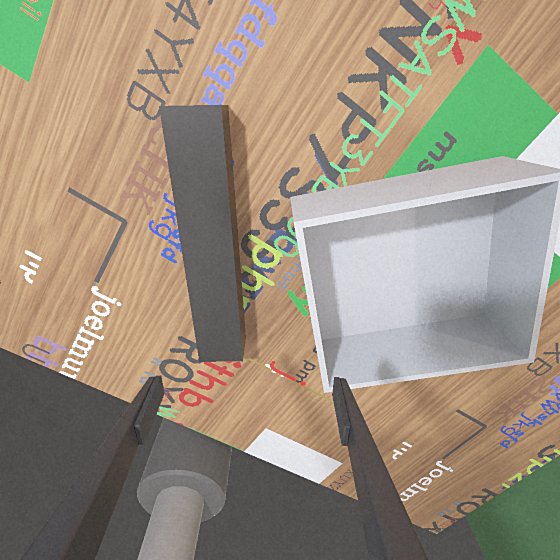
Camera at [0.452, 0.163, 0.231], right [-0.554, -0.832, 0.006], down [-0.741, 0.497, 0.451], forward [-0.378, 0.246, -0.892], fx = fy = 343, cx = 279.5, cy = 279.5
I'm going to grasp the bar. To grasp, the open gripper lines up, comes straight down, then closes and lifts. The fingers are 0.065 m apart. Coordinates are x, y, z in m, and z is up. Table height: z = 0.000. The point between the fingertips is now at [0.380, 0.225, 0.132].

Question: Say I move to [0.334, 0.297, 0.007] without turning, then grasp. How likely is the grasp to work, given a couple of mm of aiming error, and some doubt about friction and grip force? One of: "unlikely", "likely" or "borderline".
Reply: borderline

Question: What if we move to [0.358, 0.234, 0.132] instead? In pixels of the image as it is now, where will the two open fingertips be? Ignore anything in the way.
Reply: [183, 426] and [340, 427]

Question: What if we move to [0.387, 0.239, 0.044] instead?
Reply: [181, 283] and [287, 284]
